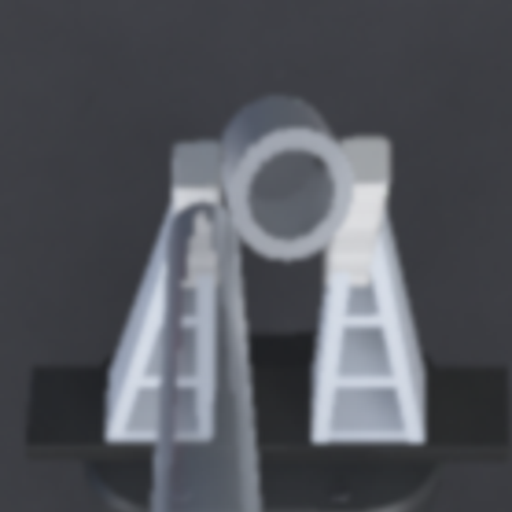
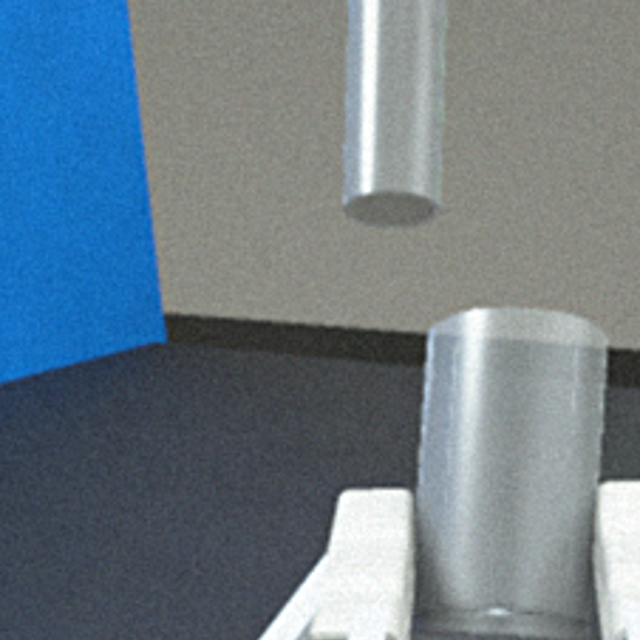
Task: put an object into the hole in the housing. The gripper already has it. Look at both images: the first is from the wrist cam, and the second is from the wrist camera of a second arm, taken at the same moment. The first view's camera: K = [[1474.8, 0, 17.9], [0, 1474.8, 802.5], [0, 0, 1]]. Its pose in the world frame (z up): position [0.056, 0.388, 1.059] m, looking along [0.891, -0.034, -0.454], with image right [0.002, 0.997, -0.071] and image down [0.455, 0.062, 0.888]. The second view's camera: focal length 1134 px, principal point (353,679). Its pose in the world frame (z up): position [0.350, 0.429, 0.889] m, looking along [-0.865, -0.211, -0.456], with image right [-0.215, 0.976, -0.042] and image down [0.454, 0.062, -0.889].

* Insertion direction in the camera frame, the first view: [0.06, -0.55, 0.83]
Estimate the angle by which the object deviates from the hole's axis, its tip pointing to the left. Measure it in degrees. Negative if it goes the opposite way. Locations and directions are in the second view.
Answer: -2
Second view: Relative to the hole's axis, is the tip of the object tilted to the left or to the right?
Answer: Right
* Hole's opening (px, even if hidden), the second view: (516,339)
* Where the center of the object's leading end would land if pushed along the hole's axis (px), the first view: (198,219)
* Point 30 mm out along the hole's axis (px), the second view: (534,73)
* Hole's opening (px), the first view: (291,195)
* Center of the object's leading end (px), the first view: (201,237)
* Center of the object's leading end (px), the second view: (391,210)
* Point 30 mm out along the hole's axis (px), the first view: (310,239)
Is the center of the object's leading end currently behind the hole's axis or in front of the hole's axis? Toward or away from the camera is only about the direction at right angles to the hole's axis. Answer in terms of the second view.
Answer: In front
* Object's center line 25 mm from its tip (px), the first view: (202,288)
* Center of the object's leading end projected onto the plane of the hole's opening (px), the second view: (383,326)
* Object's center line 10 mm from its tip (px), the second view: (393,119)
